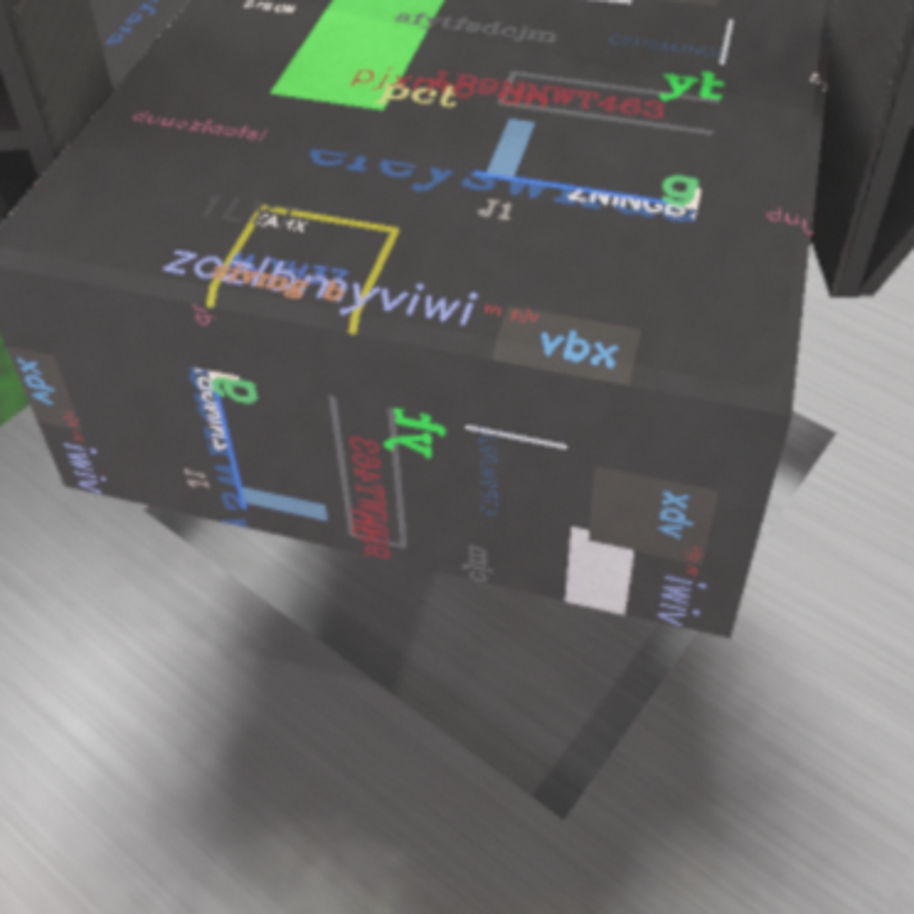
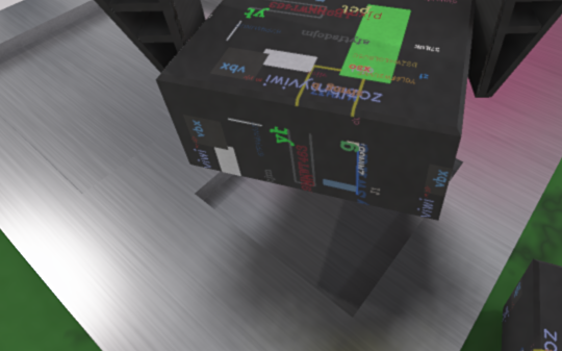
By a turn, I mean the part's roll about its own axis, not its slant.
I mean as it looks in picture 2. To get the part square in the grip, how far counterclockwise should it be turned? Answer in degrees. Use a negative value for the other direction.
16
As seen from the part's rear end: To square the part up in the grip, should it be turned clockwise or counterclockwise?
counterclockwise
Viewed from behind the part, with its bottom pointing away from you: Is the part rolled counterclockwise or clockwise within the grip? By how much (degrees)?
clockwise, 16°
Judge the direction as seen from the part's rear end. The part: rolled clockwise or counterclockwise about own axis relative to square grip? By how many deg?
clockwise, 16°
